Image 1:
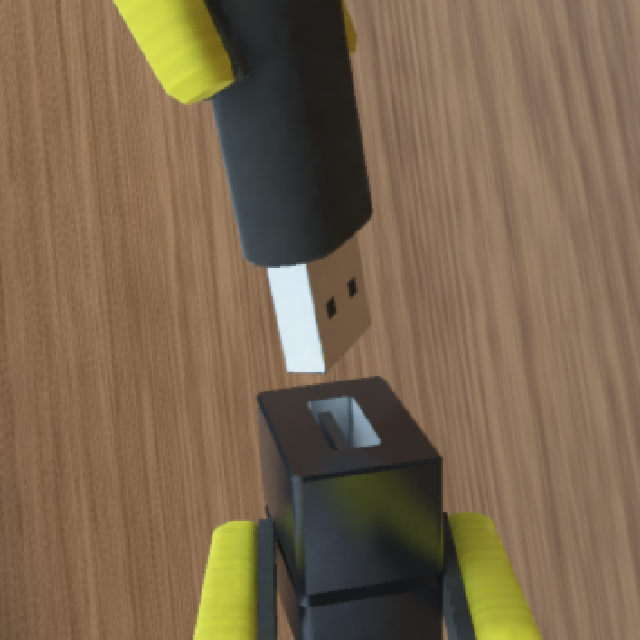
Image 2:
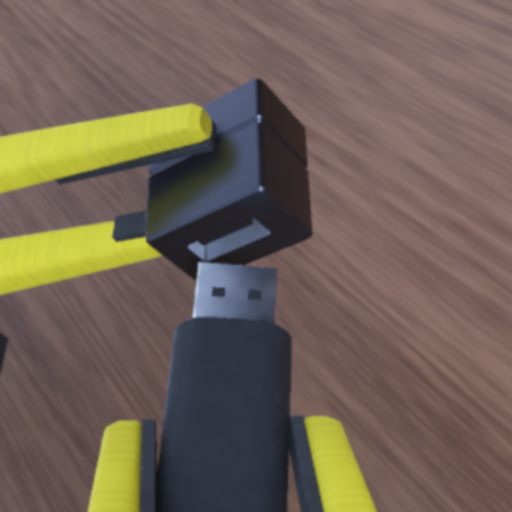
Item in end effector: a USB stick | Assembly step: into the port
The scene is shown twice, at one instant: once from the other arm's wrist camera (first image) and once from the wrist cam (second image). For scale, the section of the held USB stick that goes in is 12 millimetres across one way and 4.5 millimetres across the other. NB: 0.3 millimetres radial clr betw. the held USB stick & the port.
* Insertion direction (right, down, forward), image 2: [0.02, -0.87, 0.49]
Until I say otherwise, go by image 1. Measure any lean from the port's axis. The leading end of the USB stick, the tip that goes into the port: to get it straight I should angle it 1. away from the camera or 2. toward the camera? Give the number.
2
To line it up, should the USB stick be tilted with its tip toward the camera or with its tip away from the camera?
Tilt it 2° with its tip toward the camera.
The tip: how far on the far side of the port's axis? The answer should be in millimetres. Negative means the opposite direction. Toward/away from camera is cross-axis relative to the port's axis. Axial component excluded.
+2
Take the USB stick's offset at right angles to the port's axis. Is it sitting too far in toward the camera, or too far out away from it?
Too far out away from it
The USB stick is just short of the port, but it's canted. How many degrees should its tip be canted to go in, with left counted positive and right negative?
+7°
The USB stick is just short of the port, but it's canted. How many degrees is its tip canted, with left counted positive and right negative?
-7°
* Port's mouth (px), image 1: [342, 422]
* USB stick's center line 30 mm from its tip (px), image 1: [276, 49]
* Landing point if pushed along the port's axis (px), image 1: [334, 415]
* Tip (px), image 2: [237, 273]
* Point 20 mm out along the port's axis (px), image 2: [229, 349]
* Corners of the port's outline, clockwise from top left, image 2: [186, 246], [253, 216], [271, 233], [205, 261]
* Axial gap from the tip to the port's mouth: 7 mm
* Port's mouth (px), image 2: [228, 240]
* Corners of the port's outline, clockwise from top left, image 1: [306, 402], [351, 395], [382, 443], [331, 451]
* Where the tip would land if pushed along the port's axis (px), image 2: [237, 234]
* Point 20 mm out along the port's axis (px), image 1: [334, 234]
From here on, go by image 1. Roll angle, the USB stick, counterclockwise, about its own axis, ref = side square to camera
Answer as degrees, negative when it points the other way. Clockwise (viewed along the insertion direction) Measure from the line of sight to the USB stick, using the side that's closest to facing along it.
-28
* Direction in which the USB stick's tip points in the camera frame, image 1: [0.19, 0.88, 0.44]
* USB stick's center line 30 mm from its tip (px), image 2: [224, 445]
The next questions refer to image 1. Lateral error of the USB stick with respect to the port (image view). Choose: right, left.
Left
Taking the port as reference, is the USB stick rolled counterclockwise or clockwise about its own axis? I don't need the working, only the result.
Clockwise
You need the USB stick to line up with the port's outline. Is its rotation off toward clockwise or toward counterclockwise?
It's off toward clockwise.
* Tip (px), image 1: [331, 349]
